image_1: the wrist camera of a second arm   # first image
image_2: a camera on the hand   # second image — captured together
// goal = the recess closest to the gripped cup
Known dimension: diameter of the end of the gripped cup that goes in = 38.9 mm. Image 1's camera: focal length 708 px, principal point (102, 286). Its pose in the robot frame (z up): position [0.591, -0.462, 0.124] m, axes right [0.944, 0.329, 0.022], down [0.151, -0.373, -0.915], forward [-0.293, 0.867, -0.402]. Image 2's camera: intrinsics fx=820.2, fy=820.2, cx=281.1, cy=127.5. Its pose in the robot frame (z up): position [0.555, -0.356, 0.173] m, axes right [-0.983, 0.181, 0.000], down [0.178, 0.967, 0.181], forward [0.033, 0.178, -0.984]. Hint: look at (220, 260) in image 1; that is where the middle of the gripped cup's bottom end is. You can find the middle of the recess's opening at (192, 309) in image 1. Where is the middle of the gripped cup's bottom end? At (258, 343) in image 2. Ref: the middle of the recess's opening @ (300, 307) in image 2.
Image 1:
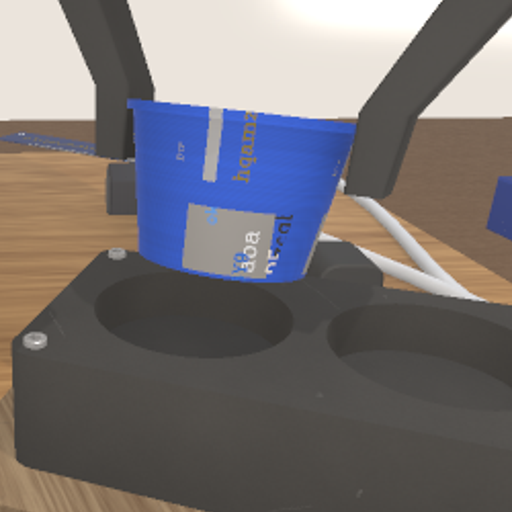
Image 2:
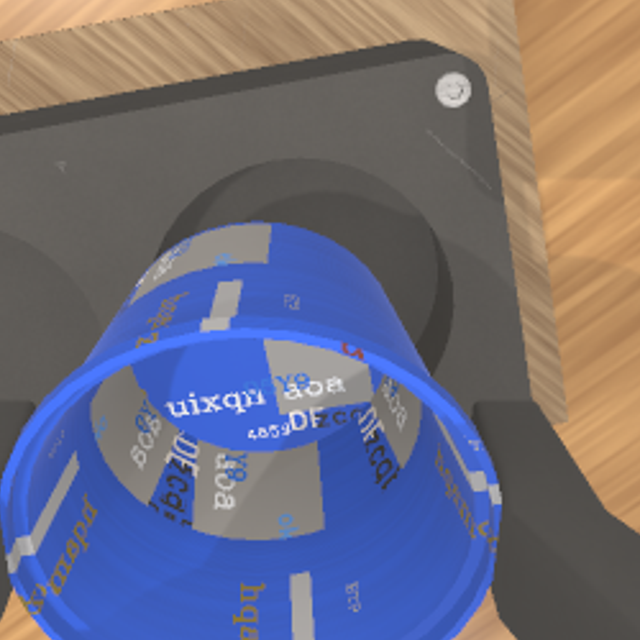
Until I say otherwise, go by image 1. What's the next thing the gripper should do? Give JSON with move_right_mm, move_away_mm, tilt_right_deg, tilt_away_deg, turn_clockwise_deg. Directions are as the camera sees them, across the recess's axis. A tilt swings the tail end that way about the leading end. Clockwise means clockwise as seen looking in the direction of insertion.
{"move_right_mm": -5.6, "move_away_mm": 2.8, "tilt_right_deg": -3, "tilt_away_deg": -10, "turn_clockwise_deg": 0}
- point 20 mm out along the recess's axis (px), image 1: (198, 233)
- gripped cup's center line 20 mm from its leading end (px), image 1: (233, 175)
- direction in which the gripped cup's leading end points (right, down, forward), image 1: [-0.11, 0.96, 0.25]
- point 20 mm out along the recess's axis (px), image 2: (303, 366)
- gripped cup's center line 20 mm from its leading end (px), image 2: (254, 444)
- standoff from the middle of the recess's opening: 14.6 mm
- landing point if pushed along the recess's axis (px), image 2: (261, 303)
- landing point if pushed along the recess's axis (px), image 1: (215, 316)

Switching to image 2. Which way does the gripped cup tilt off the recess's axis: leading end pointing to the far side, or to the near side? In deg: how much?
10.4° to the near side
